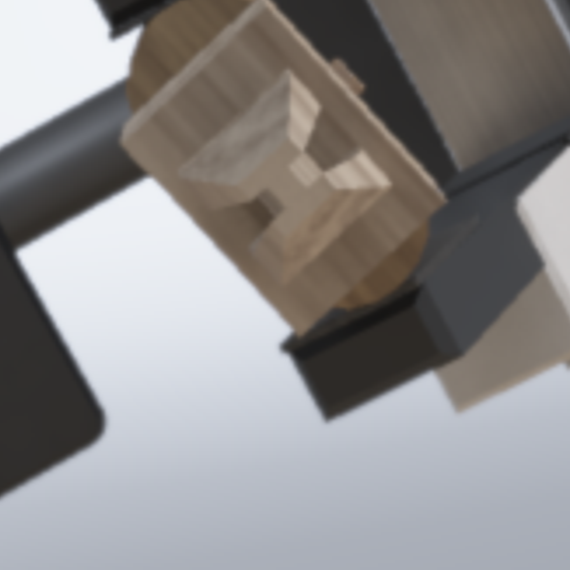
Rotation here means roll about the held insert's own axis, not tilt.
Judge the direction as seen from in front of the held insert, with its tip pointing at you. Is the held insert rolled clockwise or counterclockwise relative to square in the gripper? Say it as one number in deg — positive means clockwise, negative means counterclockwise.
-14
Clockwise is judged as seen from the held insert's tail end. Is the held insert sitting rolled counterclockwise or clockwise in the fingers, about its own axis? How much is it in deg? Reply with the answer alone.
14° clockwise
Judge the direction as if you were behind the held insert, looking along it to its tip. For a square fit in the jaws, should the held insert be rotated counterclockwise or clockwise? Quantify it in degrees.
14° counterclockwise
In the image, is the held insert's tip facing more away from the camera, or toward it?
toward
